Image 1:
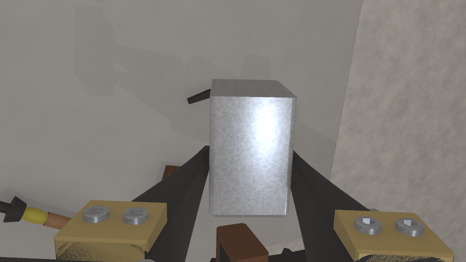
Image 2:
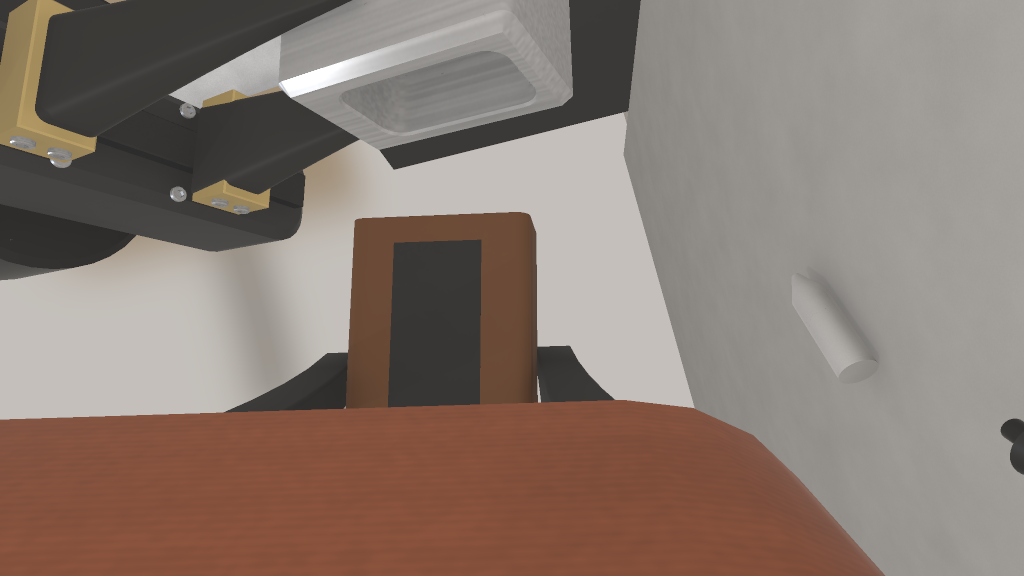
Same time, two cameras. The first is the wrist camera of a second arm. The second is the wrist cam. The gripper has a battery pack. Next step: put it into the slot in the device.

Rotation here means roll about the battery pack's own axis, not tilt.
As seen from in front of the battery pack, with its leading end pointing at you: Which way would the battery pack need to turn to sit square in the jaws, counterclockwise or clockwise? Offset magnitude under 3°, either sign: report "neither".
counterclockwise

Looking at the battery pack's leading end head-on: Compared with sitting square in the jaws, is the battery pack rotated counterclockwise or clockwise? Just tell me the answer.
clockwise

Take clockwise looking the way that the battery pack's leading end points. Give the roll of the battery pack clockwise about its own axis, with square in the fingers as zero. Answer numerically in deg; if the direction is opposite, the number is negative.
-8

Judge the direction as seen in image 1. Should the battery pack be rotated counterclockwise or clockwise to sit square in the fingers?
counterclockwise
